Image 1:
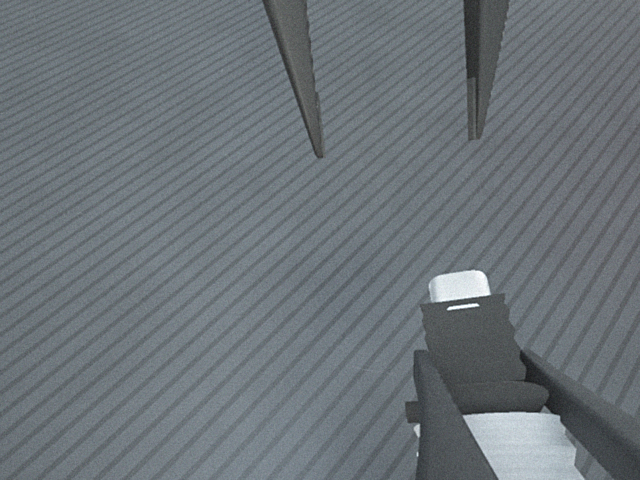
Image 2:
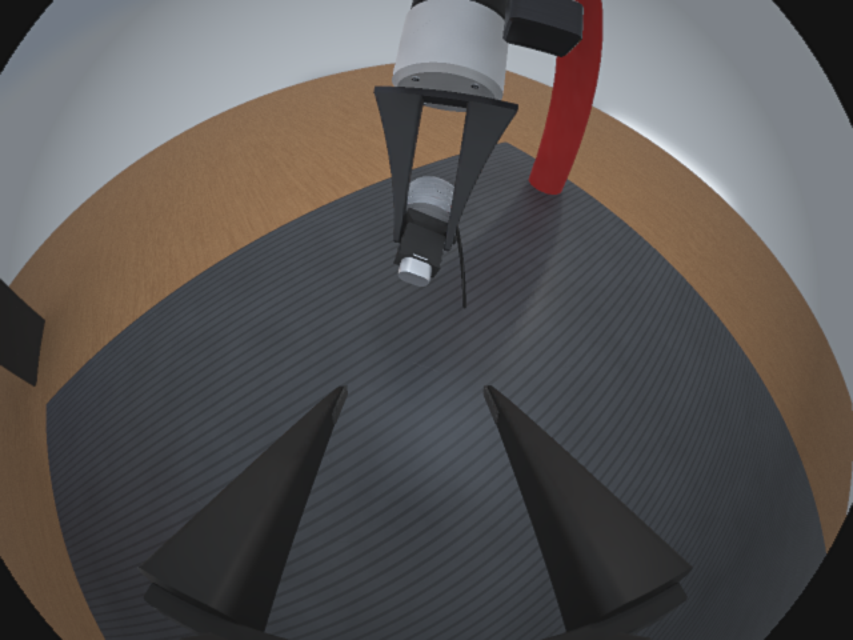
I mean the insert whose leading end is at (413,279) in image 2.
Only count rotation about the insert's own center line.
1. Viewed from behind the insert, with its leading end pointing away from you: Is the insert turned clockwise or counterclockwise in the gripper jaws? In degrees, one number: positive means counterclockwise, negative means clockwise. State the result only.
18
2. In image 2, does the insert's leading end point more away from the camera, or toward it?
toward
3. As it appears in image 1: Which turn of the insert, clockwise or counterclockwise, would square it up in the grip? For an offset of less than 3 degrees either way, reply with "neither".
clockwise
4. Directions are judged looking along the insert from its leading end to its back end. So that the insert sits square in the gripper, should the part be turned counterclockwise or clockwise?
counterclockwise
